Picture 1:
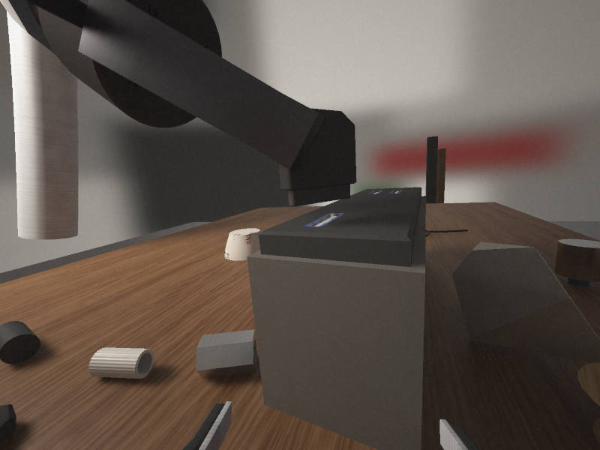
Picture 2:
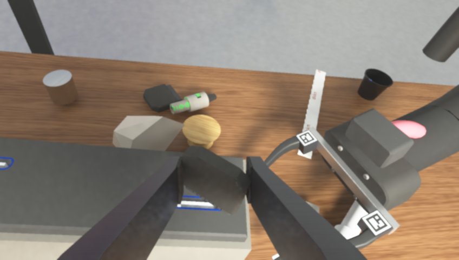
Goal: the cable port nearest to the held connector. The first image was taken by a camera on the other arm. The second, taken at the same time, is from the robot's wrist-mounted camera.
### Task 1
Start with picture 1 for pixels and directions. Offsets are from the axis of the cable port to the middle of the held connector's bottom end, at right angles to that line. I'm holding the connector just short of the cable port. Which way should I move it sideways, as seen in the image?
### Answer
Right.
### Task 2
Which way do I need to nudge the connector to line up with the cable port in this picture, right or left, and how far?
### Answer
Right, 1.8 mm
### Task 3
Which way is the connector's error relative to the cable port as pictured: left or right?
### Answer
Left
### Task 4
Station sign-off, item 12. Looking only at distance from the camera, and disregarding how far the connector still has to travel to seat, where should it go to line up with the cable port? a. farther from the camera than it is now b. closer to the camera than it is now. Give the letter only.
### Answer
a
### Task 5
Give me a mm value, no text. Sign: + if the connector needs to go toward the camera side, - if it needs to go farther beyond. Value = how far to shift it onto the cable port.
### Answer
-3.3
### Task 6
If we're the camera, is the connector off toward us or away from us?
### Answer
toward us
